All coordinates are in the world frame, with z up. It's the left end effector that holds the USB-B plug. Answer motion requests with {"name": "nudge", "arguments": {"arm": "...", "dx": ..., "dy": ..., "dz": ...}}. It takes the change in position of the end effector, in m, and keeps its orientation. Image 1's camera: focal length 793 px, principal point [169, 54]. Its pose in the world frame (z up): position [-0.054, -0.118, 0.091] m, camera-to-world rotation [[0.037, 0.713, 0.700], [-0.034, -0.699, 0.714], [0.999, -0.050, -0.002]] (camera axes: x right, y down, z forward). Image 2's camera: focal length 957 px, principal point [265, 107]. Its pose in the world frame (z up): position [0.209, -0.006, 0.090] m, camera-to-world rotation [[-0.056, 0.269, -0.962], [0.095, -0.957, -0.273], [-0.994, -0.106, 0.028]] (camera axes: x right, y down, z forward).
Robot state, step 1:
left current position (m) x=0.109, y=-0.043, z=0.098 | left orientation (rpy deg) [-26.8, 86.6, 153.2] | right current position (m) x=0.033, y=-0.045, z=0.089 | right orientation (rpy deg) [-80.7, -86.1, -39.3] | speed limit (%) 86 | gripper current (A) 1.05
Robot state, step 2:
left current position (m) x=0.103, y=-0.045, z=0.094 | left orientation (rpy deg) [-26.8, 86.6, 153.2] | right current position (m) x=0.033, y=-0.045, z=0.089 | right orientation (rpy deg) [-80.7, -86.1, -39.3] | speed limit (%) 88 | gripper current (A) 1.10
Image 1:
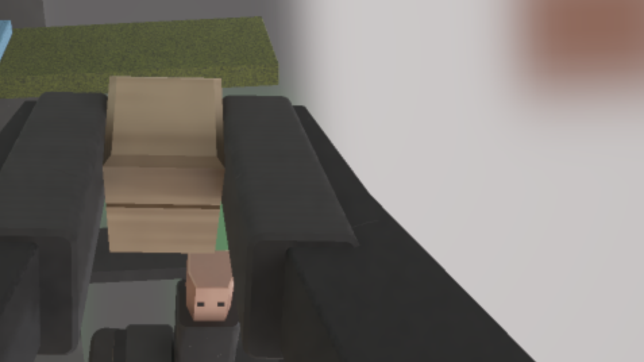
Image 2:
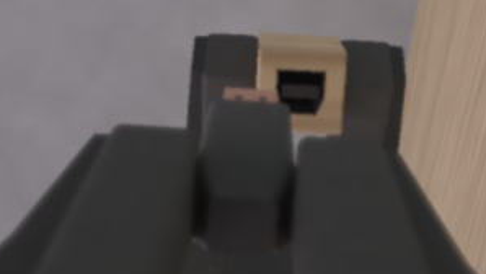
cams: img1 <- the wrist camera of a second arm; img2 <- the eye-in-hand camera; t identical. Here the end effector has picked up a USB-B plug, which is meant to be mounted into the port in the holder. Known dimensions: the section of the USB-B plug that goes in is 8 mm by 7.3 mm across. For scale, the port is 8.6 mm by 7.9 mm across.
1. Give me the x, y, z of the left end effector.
x=0.103, y=-0.045, z=0.094
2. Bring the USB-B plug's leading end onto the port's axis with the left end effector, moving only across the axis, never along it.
{"name": "nudge", "arguments": {"arm": "left", "dx": 0.000, "dy": 0.000, "dz": -0.009}}
